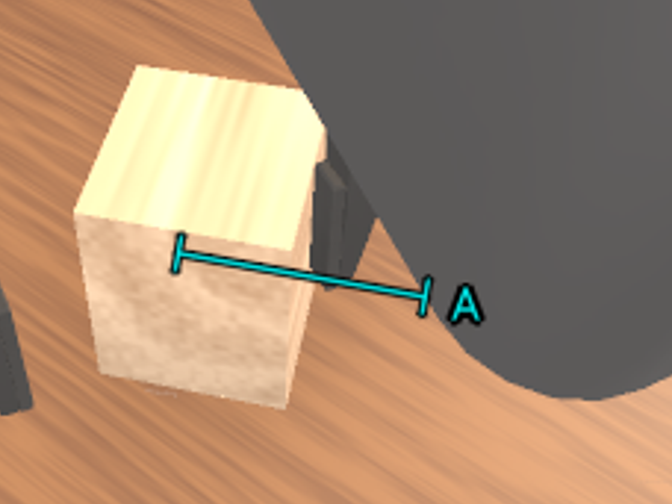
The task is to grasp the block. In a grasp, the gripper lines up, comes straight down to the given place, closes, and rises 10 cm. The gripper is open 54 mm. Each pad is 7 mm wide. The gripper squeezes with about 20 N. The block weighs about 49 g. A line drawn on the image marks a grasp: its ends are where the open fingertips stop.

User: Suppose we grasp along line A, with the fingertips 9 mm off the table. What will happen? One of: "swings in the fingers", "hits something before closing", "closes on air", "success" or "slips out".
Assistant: hits something before closing
